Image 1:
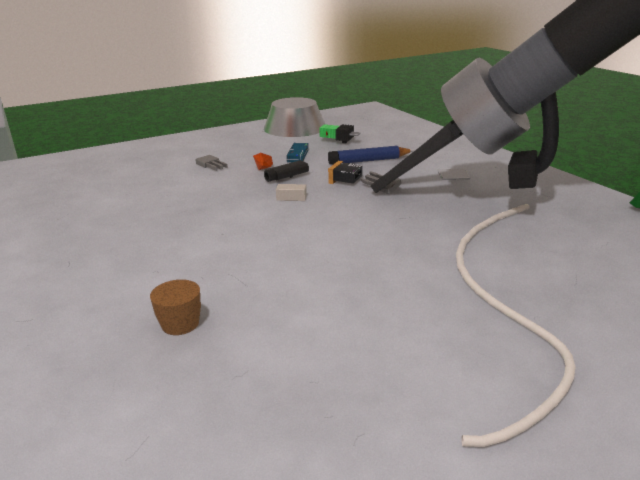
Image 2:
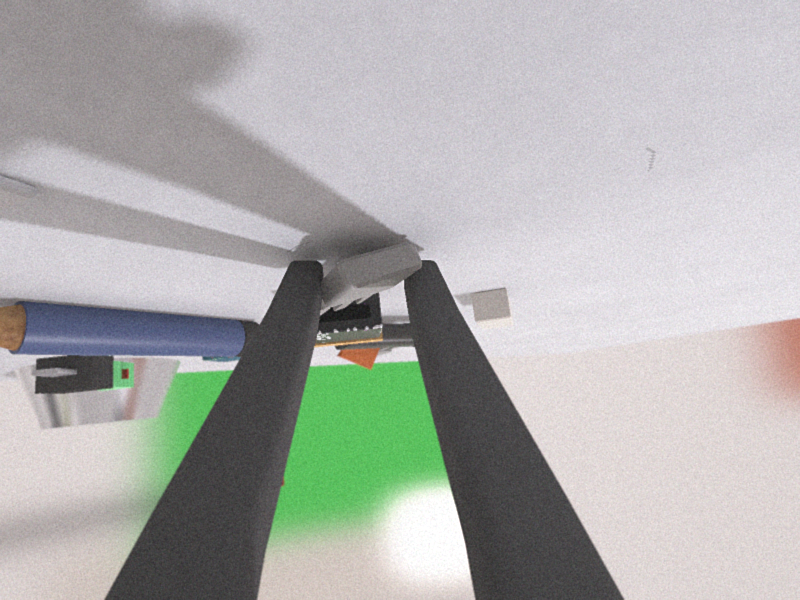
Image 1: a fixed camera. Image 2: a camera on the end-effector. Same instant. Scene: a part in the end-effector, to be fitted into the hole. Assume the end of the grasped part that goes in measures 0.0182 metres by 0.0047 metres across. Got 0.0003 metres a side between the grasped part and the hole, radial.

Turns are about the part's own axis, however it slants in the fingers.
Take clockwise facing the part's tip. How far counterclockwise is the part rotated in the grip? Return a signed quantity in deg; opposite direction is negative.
-21
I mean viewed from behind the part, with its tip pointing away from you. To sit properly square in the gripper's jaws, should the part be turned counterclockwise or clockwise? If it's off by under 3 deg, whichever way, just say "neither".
clockwise
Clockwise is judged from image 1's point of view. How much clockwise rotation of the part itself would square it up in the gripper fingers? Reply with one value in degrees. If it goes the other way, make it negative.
21
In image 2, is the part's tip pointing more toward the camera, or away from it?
away
